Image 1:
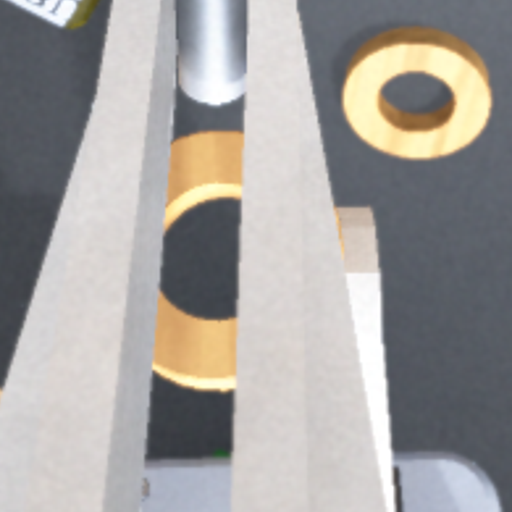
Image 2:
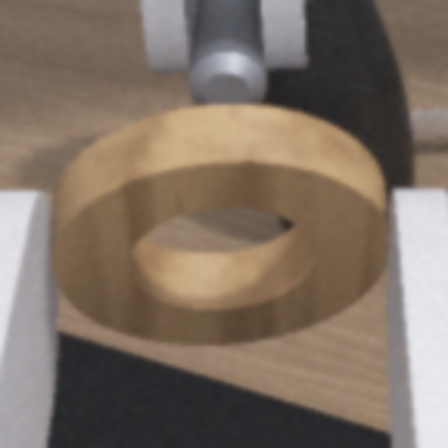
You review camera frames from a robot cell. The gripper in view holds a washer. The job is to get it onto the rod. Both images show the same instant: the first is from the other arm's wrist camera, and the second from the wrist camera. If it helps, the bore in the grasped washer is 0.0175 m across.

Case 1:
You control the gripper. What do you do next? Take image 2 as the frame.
Tilt the washer's back end 6° left and 25° to the near side, pivoting on its leading end. Then slide it straight on.
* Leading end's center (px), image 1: x=218, y=250
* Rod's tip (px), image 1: x=215, y=87
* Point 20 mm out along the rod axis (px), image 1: x=218, y=201
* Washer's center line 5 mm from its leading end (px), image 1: x=221, y=259
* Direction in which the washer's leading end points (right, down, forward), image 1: [-0.04, -0.46, -0.89]
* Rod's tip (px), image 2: x=226, y=93
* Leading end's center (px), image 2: x=218, y=204
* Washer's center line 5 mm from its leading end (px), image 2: x=221, y=247
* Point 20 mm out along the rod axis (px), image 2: x=222, y=183
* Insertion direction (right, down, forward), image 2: [0.00, -0.48, 0.88]
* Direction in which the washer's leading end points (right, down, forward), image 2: [-0.08, -0.80, 0.59]
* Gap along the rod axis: 27.2 mm
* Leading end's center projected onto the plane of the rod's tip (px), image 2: x=225, y=79
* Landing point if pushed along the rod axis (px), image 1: x=214, y=98
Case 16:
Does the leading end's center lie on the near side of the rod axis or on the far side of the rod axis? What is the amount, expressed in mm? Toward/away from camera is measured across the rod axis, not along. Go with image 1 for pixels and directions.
Near side, 1.8 mm
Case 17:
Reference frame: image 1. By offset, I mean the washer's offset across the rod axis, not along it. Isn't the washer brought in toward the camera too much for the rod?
Yes
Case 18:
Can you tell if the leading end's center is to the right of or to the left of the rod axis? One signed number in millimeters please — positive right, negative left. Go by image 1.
-0.1
